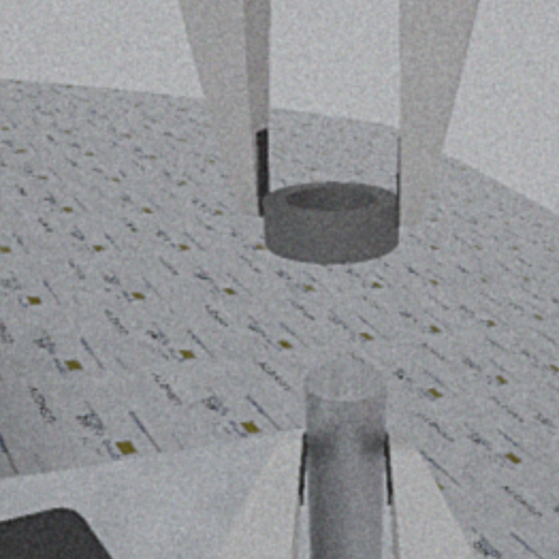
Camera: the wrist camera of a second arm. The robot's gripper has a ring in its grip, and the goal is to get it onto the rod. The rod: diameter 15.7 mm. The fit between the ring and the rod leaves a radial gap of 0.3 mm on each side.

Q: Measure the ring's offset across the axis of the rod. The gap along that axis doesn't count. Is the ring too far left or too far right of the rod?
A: left
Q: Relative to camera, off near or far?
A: Far
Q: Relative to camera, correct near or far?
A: Near
